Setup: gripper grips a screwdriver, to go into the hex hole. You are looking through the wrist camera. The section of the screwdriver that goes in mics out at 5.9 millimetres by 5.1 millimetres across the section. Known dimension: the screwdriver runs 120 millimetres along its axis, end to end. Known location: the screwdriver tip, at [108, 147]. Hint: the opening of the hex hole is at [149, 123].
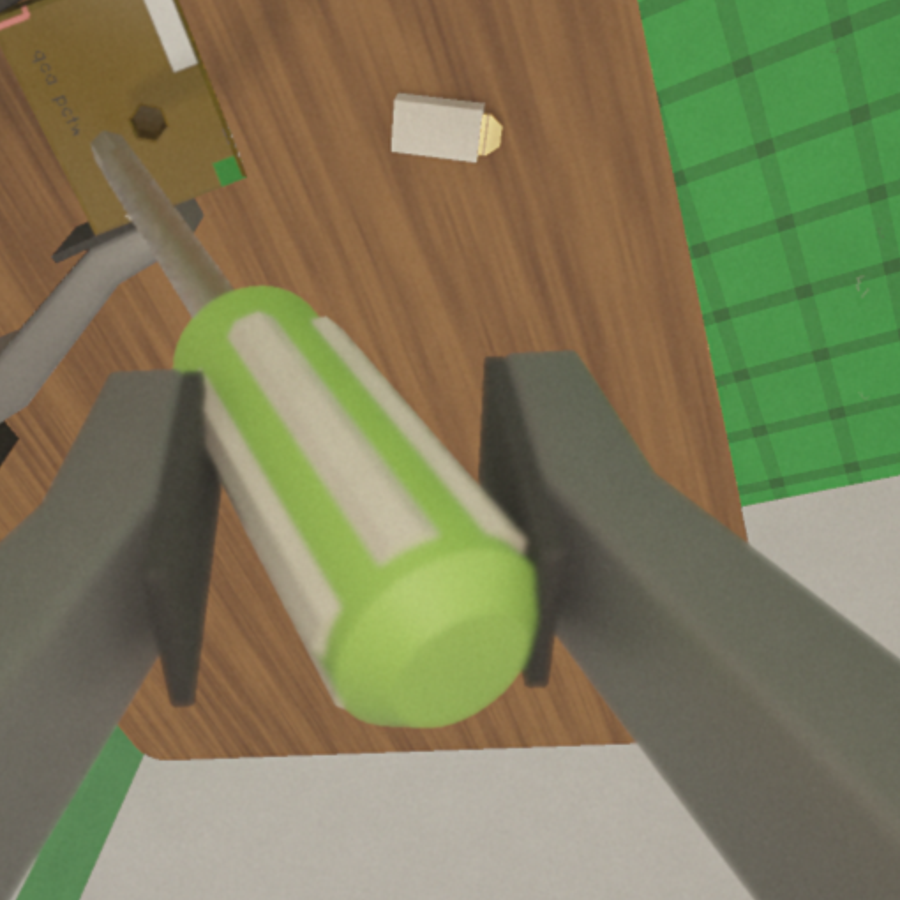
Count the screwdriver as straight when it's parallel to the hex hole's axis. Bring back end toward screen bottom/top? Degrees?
Toward screen top, 4°

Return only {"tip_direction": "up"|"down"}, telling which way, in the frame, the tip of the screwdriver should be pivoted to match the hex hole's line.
{"tip_direction": "down"}

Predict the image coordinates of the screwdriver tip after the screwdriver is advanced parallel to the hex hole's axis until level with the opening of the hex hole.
[110, 131]

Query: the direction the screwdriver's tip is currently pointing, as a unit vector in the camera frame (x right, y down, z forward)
[-0.41, -0.53, 0.74]

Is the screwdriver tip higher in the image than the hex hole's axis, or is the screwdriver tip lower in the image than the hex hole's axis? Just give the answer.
Lower

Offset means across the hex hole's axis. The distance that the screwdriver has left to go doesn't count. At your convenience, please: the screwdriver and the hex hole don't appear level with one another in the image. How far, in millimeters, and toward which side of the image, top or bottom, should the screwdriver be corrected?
Toward the top, 1.1 mm

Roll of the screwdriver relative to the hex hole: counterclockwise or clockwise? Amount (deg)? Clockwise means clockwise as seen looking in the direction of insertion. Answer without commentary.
Clockwise, 11°

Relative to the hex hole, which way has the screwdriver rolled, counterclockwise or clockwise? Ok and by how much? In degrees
Clockwise, 11°

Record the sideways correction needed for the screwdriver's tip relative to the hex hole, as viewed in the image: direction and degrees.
Right, 13°

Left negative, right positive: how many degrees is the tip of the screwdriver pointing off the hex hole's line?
-13°

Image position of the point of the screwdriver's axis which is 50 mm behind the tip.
[190, 269]

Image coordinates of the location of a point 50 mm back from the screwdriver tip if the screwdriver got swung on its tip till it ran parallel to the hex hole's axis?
[93, 249]

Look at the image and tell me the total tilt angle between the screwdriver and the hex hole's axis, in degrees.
14°
